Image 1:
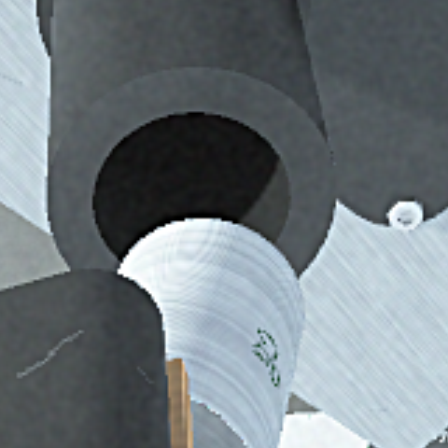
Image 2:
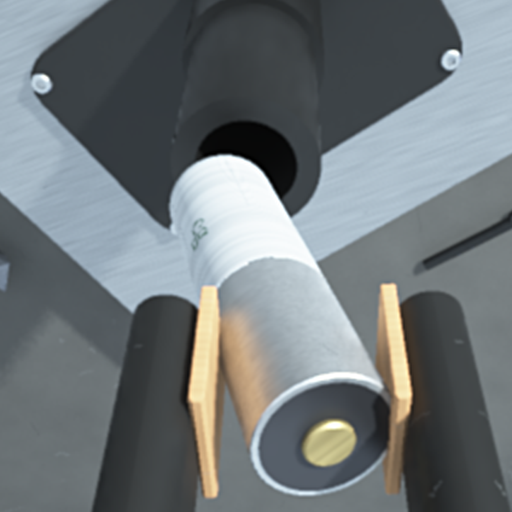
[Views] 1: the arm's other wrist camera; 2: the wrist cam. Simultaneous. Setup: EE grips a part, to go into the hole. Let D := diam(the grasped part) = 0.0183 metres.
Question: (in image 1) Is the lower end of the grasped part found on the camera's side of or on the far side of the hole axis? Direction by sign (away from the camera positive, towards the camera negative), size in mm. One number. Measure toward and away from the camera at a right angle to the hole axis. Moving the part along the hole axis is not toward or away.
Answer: 4
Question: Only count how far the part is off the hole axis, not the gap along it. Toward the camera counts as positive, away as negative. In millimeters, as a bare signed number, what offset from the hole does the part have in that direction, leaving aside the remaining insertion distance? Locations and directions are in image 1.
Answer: -4
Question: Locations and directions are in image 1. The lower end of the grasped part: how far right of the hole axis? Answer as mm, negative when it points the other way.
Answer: 1
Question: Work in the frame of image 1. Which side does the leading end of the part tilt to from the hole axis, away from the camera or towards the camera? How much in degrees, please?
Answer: Away, 13°
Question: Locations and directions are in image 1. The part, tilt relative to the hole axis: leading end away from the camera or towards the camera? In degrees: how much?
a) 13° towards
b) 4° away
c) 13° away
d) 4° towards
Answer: c
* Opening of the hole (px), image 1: (191, 202)
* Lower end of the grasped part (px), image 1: (207, 311)
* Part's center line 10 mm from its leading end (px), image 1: (192, 353)
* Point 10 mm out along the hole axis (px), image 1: (196, 258)
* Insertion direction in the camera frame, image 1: [-0.03, -0.67, 0.74]
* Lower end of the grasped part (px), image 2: (221, 204)
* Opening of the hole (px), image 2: (246, 167)
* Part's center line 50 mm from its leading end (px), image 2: (293, 365)
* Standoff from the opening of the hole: 13 mm
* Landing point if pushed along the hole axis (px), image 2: (225, 166)
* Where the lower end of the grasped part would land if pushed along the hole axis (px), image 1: (200, 236)
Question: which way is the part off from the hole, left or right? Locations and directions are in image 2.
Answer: left
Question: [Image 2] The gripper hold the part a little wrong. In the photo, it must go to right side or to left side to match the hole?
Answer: Right side
